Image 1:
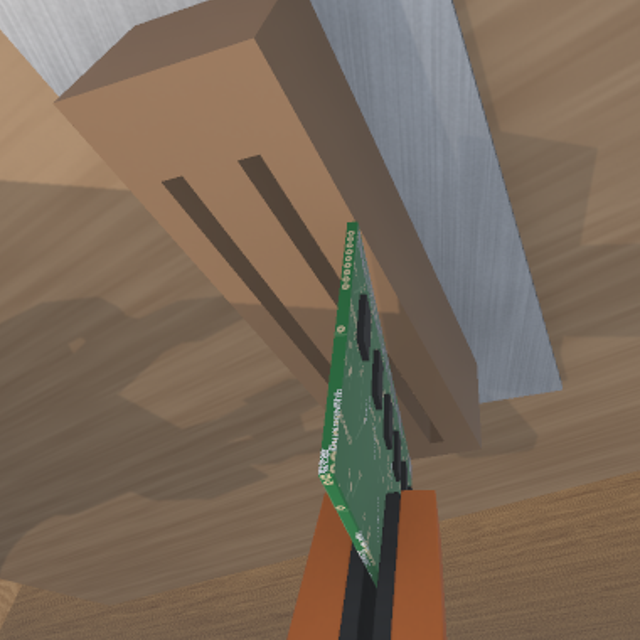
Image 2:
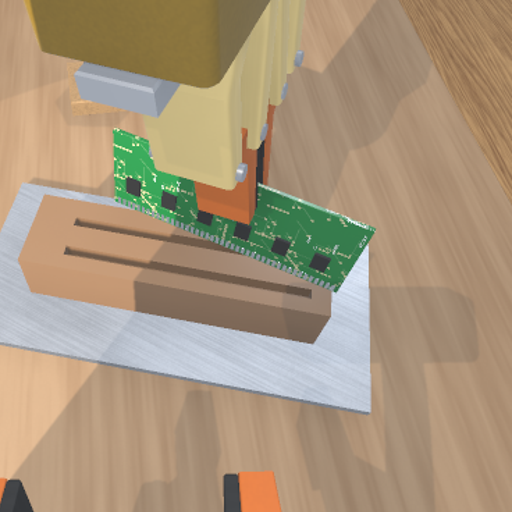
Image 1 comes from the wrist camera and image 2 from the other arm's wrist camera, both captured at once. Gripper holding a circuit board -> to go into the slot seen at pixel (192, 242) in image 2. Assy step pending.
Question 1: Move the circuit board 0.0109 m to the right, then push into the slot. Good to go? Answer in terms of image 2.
No. That move goes the wrong way. Tilt the circuit board's tail end 2° toward the viewer, pivoting on its leading end. Twist it 14° anticlockwise, as seen from its tail end. Move the circuit board 0.0109 m to the left. Then guide it straight in.
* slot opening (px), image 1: (368, 339)
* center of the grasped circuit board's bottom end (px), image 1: (388, 377)
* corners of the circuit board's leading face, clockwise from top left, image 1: (349, 231), (360, 230), (411, 463), (405, 463)
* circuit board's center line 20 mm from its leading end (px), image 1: (385, 474)
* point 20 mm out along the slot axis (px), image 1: (357, 435)
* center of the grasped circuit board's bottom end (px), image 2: (222, 244)
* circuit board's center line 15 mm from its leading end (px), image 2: (228, 220)
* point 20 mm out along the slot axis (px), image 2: (196, 211)
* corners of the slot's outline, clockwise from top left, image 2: (77, 217), (312, 258), (312, 267), (74, 225)
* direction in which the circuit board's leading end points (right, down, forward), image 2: [-0.09, 0.59, 0.80]
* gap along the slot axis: 0.0020 m
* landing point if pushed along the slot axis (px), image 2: (221, 246)
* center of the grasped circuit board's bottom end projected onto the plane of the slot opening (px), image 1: (389, 369)

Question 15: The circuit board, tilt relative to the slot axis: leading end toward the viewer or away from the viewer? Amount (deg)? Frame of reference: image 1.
toward, 1°

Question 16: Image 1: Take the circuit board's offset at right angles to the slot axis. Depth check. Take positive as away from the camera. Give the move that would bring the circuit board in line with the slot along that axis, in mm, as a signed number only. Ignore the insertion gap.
-9.9

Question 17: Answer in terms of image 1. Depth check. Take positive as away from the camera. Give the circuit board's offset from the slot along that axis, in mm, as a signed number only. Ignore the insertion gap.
+9.9
